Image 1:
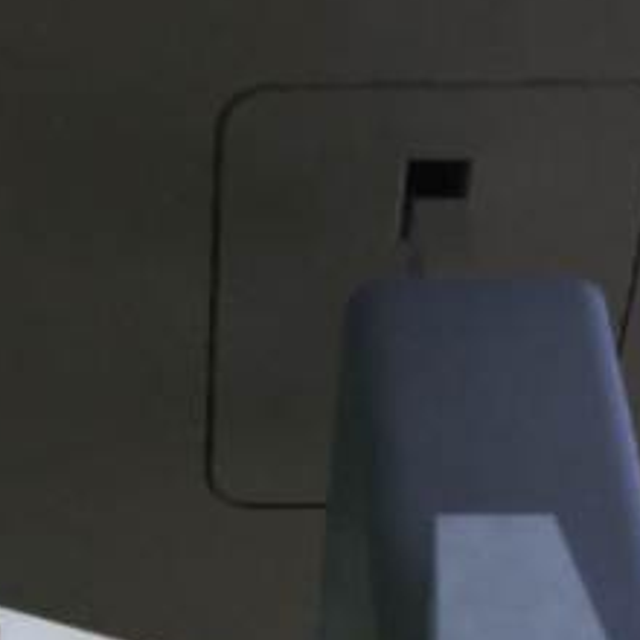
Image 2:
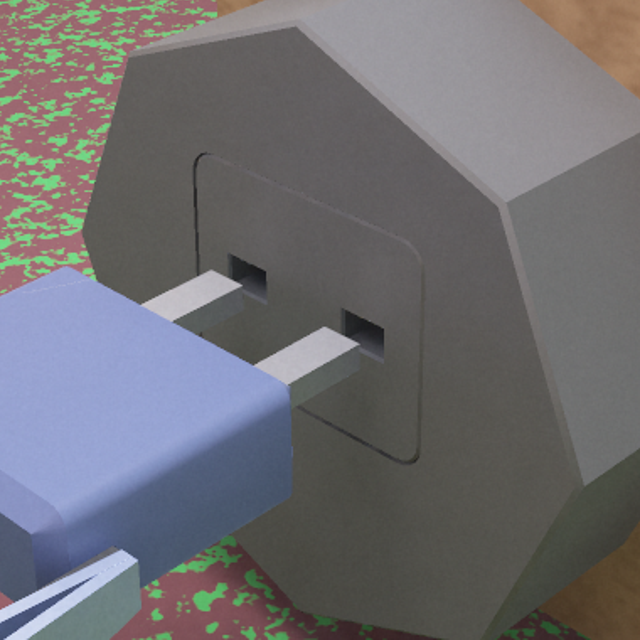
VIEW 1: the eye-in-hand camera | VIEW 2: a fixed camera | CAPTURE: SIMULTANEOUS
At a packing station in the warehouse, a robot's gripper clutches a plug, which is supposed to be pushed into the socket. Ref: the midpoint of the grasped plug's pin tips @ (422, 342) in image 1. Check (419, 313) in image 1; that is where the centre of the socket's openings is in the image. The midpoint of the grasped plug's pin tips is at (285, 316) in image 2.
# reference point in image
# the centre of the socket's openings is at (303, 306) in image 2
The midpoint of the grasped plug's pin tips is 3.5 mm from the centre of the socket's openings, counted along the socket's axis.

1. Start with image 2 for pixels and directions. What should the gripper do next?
It's lined up and straight, so guide it straight in.

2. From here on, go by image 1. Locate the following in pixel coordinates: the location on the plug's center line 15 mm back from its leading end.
(437, 463)

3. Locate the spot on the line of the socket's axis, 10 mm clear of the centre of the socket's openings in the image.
(430, 391)

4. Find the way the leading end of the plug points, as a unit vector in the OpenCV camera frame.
[0.02, -0.76, 0.65]

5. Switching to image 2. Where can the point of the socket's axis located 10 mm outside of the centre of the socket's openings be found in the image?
(250, 333)

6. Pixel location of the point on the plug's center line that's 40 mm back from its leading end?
(56, 439)

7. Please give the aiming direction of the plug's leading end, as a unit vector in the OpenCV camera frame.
[0.73, -0.35, 0.58]

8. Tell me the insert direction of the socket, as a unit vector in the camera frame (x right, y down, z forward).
[0.73, -0.34, 0.59]

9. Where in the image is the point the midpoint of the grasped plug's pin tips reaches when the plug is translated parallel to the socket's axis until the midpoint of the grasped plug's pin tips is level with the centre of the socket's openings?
(303, 307)

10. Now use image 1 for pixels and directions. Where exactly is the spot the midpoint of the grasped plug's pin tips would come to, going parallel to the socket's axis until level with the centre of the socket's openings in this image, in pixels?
(418, 315)
